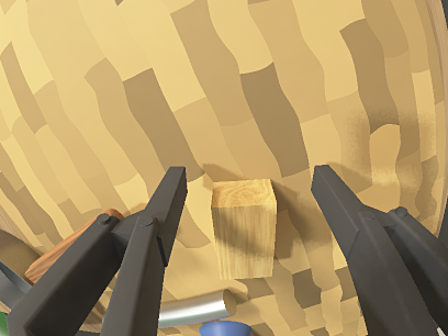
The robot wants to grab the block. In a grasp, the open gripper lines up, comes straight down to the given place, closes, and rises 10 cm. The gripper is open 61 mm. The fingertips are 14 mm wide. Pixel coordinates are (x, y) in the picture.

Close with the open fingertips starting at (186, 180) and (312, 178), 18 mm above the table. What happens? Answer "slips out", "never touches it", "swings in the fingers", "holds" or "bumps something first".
never touches it
